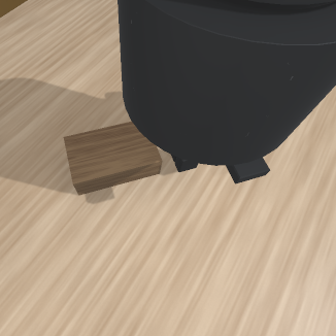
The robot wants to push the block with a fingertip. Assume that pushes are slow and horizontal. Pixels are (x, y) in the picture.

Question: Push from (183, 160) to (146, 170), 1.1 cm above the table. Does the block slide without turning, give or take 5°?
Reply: No
